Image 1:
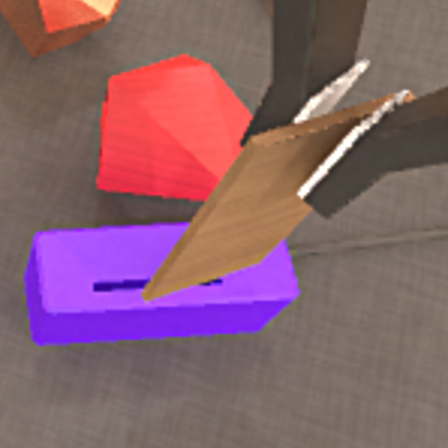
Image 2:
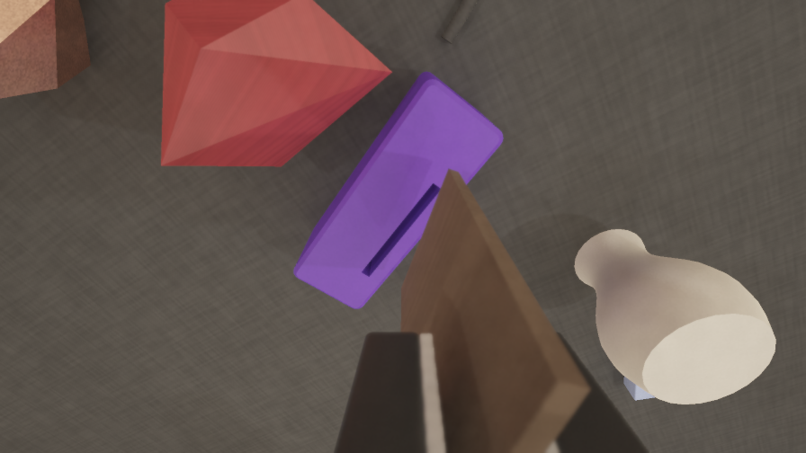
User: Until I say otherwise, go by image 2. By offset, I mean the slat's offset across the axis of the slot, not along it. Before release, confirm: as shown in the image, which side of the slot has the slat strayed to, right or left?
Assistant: Right
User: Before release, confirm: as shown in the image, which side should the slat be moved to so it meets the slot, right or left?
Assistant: Left
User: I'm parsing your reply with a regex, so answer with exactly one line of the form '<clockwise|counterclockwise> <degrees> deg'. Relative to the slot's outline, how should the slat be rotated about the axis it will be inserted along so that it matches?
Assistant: clockwise 17 deg
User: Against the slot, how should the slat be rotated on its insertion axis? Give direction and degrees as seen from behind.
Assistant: Clockwise 17°
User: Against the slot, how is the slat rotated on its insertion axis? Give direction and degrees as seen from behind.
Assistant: Anticlockwise 17°
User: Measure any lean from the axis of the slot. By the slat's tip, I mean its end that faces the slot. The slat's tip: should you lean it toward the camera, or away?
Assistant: toward
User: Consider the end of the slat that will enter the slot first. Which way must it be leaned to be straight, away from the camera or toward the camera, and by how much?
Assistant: Toward the camera, 5°
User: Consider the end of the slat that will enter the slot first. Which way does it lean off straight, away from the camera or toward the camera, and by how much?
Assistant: Away from the camera, 5°
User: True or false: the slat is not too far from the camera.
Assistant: True
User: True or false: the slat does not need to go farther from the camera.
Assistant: False
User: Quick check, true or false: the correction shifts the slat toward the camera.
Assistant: False
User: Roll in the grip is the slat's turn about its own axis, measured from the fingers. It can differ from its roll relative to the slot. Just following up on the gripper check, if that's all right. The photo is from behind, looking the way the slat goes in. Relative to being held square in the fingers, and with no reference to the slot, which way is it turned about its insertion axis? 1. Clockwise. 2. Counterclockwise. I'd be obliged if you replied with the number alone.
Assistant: 1
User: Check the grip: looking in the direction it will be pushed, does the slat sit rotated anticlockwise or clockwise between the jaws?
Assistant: It sits rotated clockwise between the jaws.
